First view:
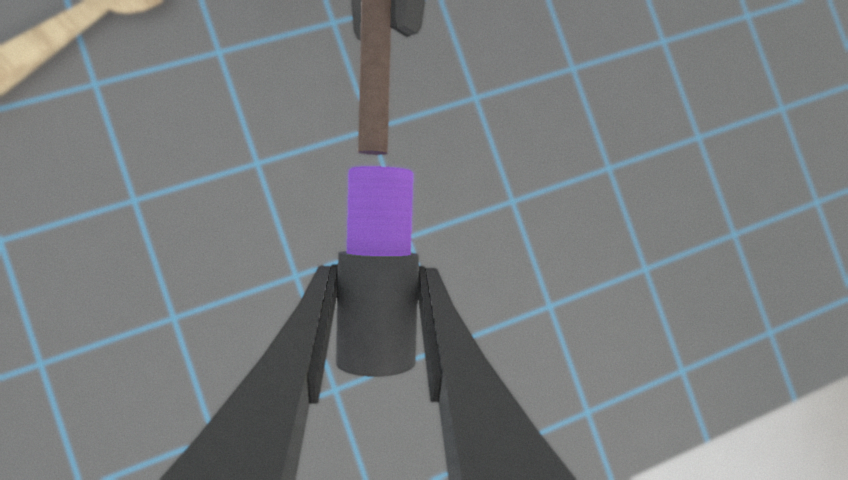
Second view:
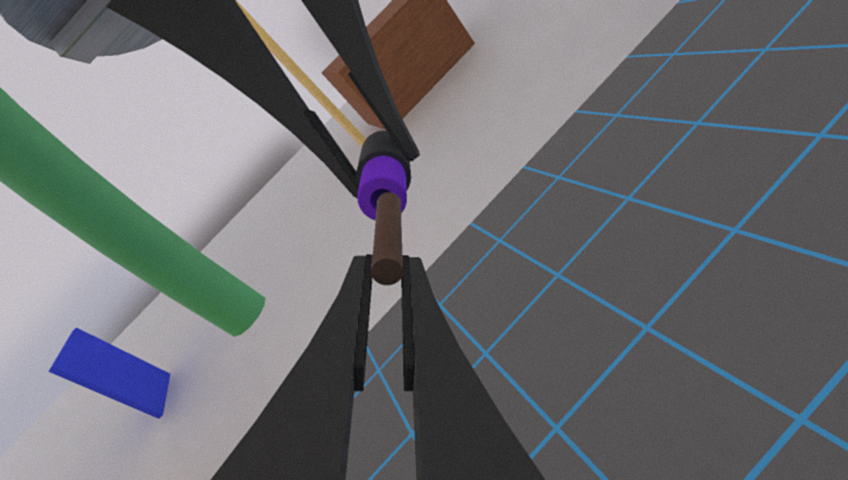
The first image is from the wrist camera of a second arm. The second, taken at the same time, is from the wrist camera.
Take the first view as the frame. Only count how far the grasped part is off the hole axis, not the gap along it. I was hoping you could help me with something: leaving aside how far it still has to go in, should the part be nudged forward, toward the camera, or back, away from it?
forward
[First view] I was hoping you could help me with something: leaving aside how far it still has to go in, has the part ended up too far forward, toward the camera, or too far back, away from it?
back
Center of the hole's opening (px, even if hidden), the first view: (381, 169)
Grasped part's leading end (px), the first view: (372, 153)
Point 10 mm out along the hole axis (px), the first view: (382, 113)
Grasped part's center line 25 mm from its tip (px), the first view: (376, 12)
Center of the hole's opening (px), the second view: (382, 200)
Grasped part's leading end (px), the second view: (389, 203)
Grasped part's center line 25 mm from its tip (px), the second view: (387, 259)
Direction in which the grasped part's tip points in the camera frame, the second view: [-0.06, -0.48, 0.88]
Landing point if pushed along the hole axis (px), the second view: (389, 198)
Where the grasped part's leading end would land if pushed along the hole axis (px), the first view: (372, 169)
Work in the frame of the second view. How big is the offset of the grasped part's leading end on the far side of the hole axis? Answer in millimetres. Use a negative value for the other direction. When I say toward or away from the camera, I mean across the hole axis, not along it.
-0.6
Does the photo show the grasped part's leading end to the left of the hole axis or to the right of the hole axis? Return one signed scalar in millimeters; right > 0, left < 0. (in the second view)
1.6
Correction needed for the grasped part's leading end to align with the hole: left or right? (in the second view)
Left
